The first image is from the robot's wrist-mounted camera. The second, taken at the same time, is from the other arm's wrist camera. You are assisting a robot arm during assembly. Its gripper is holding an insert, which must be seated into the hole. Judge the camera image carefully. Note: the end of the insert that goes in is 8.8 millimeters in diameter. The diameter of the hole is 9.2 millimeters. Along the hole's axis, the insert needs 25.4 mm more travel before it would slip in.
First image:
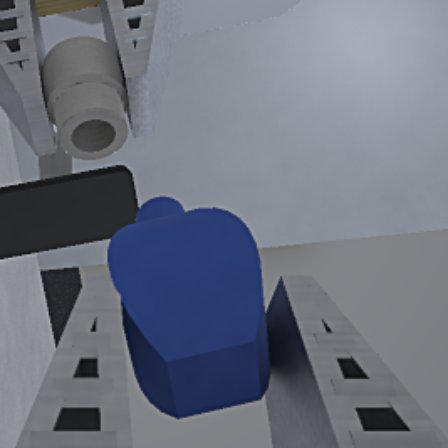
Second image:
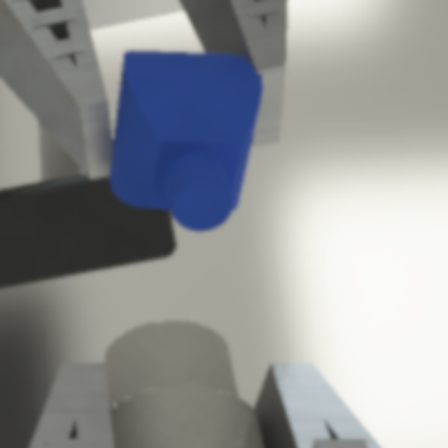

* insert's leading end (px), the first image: (159, 215)
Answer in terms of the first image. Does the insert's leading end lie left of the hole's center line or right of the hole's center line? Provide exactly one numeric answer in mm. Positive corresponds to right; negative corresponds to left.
8.9
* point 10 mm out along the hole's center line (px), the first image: (100, 171)
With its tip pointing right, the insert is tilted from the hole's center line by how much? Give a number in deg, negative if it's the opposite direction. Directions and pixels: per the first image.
-2
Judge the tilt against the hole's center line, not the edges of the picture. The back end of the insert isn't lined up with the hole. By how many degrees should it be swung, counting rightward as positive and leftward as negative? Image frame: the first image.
-2°
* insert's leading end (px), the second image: (202, 208)
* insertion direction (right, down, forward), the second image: [0.00, 0.70, -0.72]
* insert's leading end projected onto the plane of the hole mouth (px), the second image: (235, 366)
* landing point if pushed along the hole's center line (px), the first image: (134, 118)
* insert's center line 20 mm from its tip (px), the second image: (182, 131)
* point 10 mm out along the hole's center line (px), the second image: (155, 285)
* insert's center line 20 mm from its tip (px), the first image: (187, 299)
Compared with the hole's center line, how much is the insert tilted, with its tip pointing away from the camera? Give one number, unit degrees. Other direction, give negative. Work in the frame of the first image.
11
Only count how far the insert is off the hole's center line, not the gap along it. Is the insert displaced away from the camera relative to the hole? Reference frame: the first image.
No
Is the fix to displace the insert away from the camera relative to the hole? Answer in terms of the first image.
Yes
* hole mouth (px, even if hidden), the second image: (165, 354)
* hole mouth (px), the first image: (93, 136)
